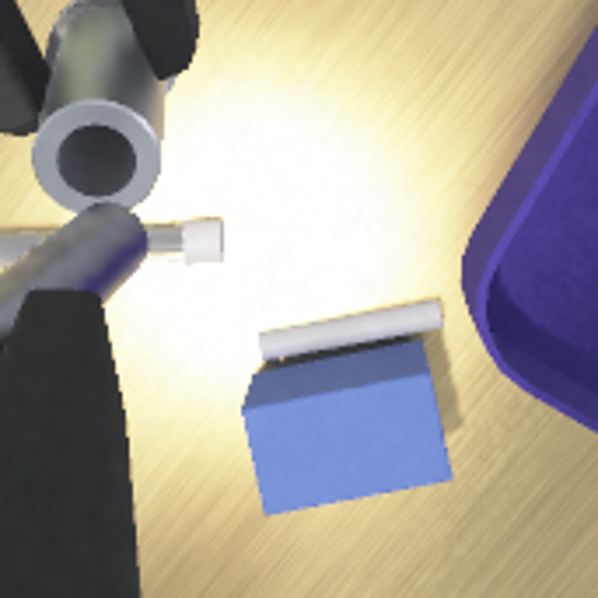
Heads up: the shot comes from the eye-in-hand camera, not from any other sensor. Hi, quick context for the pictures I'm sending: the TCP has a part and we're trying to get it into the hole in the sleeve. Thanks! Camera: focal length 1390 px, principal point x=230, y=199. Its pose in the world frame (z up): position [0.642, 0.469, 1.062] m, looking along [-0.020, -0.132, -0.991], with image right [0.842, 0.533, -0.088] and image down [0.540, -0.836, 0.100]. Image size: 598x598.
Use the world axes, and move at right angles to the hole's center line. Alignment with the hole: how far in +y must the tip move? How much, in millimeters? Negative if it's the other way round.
-0.7
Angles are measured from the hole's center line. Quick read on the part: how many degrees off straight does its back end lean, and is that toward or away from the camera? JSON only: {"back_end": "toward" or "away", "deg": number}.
{"back_end": "toward", "deg": 13}
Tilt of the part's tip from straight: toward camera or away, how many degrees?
Away, 13°
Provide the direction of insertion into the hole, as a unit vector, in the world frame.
[-0.28, 0.25, -0.93]
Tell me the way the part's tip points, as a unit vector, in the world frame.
[0.02, 0.14, -0.99]
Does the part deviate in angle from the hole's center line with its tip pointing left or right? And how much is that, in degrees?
Right, 13°
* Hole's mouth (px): x=96, y=161
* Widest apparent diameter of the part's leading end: 81 px
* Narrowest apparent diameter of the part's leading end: 76 px
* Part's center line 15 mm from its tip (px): x=62, y=282
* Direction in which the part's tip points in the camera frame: [0.18, -0.20, 0.96]
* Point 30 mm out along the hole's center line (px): x=73, y=308
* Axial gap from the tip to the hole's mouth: 16.7 mm
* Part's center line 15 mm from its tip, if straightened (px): x=98, y=325
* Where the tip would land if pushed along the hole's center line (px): x=118, y=166
